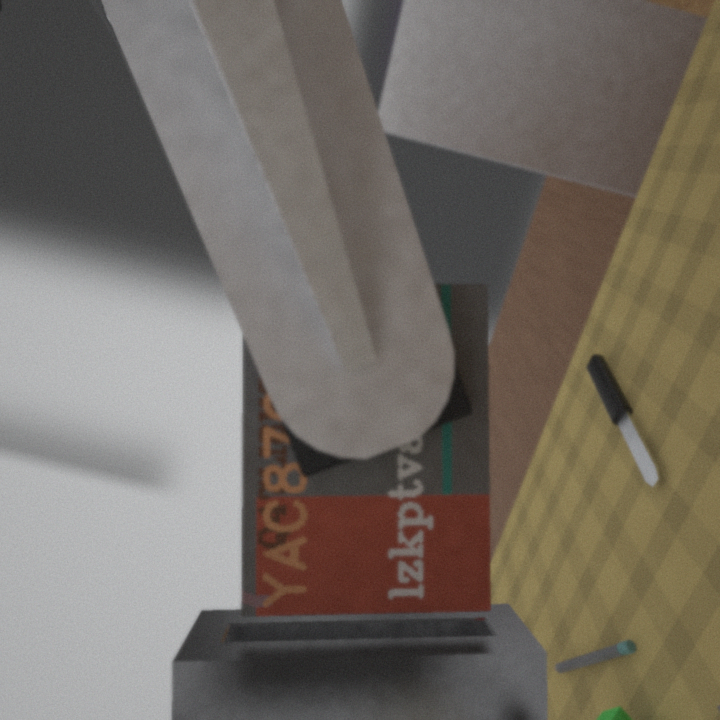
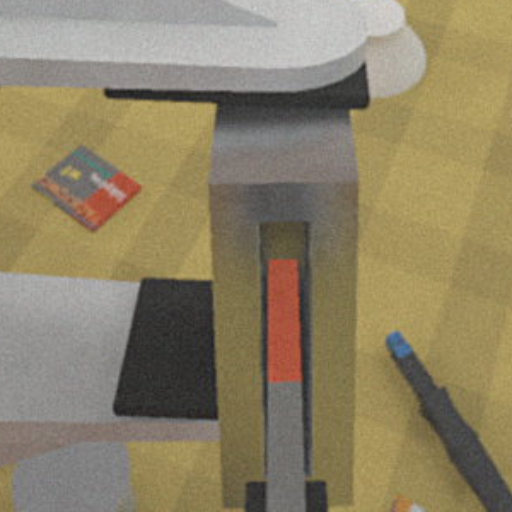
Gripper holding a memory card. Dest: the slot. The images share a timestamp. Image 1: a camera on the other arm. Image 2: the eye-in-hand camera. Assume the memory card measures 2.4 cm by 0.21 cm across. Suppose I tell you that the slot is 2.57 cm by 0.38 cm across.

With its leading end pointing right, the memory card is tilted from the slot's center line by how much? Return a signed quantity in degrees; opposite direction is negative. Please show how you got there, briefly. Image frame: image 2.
Leading end at (284, 382)
10 mm back along its center line: (286, 500)
If it were straight, that would be at (285, 500)
The difference has a component of 0.1 px right
At about 14.59 px/mm, that's 0.1 / 14.59 = 0.0 mm
Its rear end leans asin(0.0 / 10) = 0° that way
Answer: 0
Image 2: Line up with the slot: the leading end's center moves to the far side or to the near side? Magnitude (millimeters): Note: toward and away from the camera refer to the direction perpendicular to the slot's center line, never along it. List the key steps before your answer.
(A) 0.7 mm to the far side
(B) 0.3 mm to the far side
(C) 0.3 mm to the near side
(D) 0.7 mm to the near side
Image 2: leading end at (284, 382), slot at (285, 356)
Image 1: leading end at (366, 610), slot at (359, 629)
Let g be the gap along the axis, d the offset away from image 2's camera, and s the offset to the right in image 2
s ≈ -0.2 mm
In image 2 it looks 1.8 mm out along the axis: 0.71 g + 0.7 d = 1.8
In image 1 it looks 0.7 mm across the axis (right is positive): 1.0 d - 0.05 s = 0.7
Solving: g = 1.9 mm, d = 0.7 mm
Answer: D
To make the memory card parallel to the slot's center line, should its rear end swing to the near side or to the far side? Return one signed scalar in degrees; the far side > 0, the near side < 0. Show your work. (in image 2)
If it were straight, the memory card would be seen about 46° from end-on
It's seen about 46° from end-on
Its rear end leans 46 - 46 = 0°
Answer: 0
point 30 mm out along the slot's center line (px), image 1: (359, 323)
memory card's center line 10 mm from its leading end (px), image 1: (366, 507)
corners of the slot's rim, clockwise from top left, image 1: (230, 624), (484, 618), (494, 635), (222, 641)
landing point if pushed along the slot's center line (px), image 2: (284, 363)
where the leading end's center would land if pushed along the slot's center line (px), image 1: (366, 629)
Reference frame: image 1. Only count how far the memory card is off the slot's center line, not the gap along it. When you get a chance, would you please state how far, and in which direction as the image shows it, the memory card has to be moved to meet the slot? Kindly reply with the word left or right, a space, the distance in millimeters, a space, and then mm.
left 0.7 mm
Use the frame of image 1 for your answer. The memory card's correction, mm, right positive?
-0.7 mm
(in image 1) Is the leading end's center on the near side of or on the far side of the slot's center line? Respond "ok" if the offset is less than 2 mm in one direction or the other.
ok
